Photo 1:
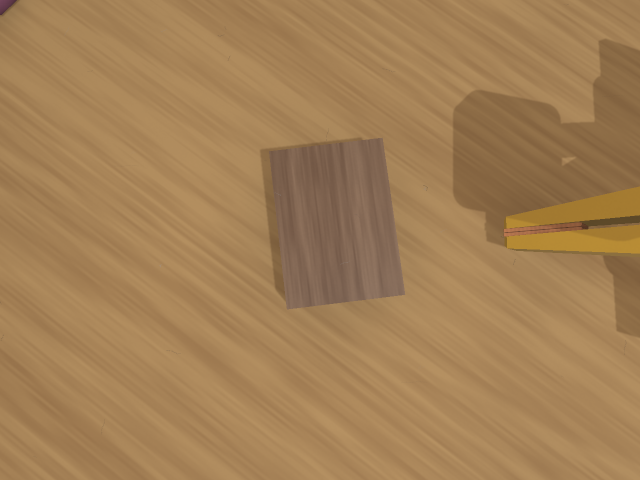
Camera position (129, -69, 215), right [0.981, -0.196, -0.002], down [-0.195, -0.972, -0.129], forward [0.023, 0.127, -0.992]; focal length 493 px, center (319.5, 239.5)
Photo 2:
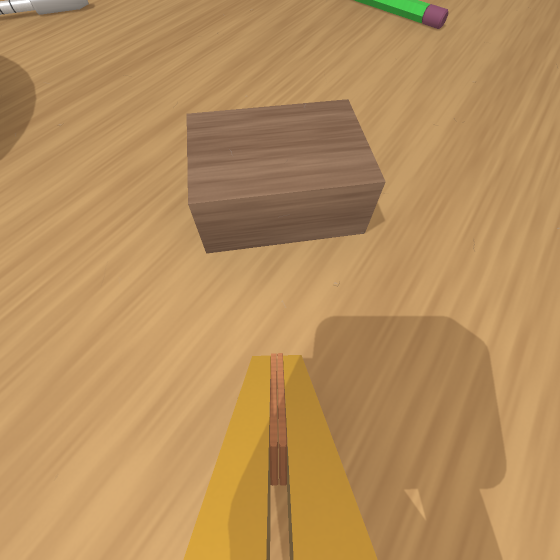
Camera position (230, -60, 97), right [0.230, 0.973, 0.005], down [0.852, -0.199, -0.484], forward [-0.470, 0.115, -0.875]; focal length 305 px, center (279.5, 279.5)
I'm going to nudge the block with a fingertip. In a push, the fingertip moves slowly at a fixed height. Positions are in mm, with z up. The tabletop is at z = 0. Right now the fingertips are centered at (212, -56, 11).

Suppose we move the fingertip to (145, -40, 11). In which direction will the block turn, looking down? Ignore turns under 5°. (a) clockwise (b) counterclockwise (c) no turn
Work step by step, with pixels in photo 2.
The push goes from (277, 369) to (280, 189).
In photo 2, it goes mostly up.
The center of mass is at (278, 175). Projected to the push's height, it's at (278, 181).
The push's line passes through the center of mass.
Pushing up, through the center of mass, slides it with almost no turn.
Answer: c
